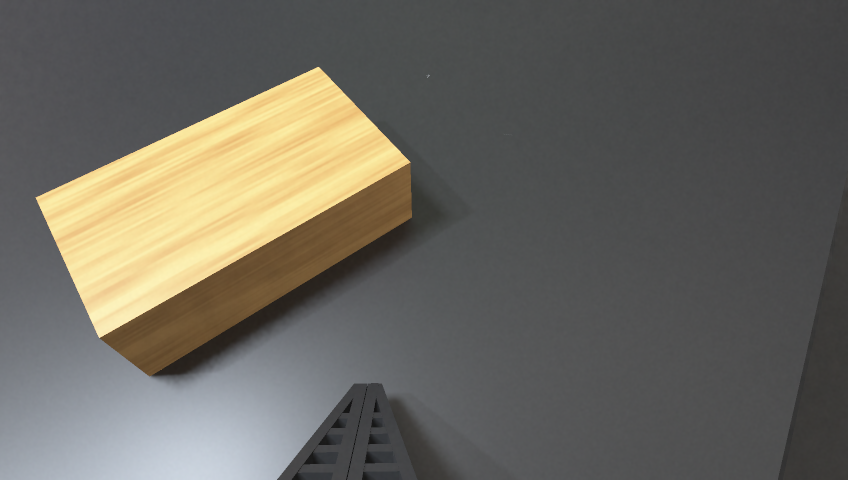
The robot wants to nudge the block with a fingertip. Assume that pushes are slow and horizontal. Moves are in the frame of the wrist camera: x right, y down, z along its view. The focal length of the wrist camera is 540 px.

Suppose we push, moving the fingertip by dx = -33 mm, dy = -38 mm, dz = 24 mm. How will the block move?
It slides along with almost no turn.

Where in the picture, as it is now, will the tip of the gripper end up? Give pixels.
(265, 248)

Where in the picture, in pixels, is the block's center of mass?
(241, 208)

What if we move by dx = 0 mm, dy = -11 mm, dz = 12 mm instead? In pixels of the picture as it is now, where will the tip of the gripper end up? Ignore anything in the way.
(372, 345)

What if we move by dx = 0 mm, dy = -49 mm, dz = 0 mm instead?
(368, 206)

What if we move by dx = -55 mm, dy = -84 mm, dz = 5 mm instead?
(164, 75)
